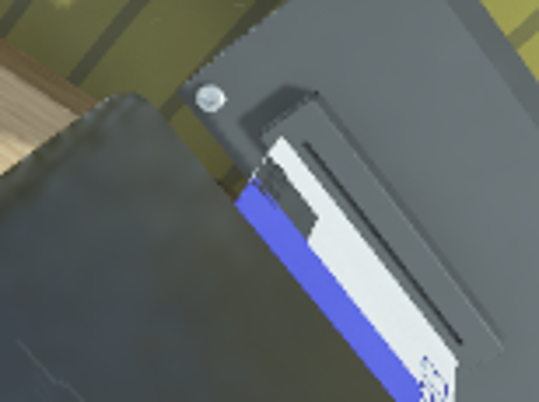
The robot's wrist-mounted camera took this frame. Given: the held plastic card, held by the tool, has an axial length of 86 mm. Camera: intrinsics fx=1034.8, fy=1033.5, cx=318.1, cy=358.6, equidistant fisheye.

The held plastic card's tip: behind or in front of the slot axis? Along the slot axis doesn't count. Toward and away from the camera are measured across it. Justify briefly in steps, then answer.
Tip at (370, 252), slot at (385, 246)
Gap along the axis ≈ 20.4 mm
Pushed straight in, it lands at (385, 210)
Its miss has a component of 33.9 px toward the viewer
Scale that way ≈ 4.47 px/mm
Offset = 33.9 / 4.47 = 7.6 mm
Answer: In front
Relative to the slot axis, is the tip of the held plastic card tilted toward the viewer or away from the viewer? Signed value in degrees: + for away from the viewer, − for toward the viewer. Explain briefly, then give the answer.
If it were straight, the held plastic card would be seen about 26° from end-on
It's seen about 23° from end-on
Its rear end leans 26 - 23 = 3° toward the viewer, so its tip points away from the viewer
Answer: 3
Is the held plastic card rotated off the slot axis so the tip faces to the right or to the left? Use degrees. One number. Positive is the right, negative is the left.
-2
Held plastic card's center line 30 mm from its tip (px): (350, 324)
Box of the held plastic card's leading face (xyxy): [282, 141, 452, 356]
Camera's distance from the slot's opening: 21.2 cm
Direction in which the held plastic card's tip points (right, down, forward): [0.15, -0.47, 0.87]
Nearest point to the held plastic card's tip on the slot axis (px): (370, 290)
